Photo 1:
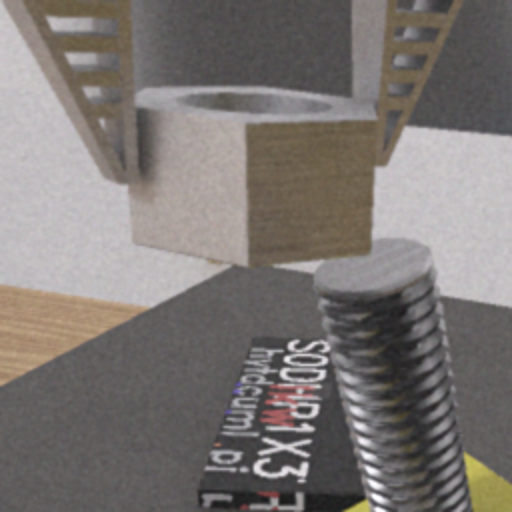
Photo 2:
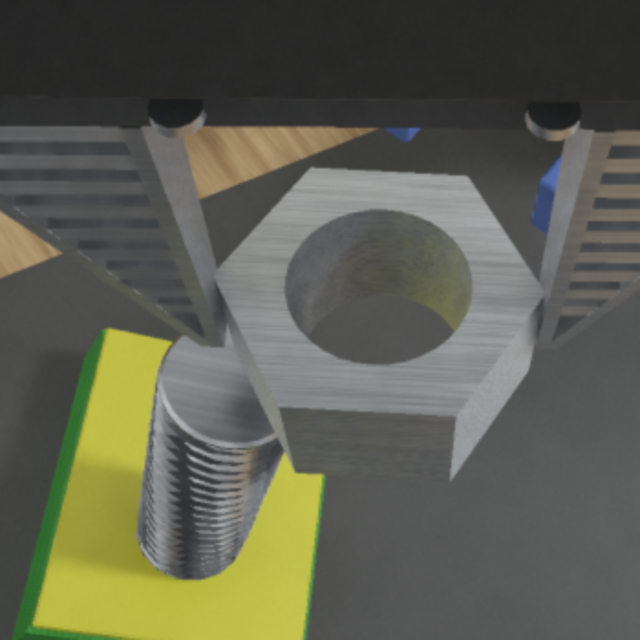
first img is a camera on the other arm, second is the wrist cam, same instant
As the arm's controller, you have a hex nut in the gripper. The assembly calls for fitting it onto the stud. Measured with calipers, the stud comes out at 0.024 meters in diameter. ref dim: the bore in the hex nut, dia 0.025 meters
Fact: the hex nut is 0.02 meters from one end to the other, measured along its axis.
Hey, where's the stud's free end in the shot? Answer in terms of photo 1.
(372, 263)
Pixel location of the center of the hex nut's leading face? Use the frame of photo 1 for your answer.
(257, 233)
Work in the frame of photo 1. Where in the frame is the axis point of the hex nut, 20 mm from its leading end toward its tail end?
(255, 105)
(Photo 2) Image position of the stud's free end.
(232, 381)
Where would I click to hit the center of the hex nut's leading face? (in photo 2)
(382, 363)
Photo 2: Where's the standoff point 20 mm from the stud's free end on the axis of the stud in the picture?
(251, 313)
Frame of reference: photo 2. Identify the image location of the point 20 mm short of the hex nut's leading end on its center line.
(378, 285)
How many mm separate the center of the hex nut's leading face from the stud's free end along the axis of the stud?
14.0 mm
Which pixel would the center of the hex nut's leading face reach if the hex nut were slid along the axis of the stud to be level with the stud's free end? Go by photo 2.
(359, 405)
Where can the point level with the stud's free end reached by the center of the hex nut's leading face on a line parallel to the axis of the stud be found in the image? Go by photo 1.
(278, 307)
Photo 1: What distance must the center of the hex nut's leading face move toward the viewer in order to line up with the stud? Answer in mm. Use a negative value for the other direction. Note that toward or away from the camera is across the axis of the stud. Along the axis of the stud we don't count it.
-8.9
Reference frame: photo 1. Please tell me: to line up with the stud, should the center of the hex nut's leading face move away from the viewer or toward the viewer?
Away
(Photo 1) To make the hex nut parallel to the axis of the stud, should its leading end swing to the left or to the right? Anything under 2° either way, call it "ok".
Right
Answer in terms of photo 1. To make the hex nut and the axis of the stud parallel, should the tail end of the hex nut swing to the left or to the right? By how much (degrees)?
Left, 15°
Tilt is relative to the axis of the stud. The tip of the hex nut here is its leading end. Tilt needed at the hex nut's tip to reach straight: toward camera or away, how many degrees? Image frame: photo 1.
Away, 8°
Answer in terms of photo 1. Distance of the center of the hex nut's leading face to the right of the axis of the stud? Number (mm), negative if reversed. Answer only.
-18.9
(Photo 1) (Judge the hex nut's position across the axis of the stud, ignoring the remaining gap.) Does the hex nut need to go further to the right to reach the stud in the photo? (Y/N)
Y
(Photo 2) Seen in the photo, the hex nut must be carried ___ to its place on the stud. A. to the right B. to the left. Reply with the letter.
B
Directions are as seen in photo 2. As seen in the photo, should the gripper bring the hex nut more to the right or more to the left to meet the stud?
It should bring it more to the left.
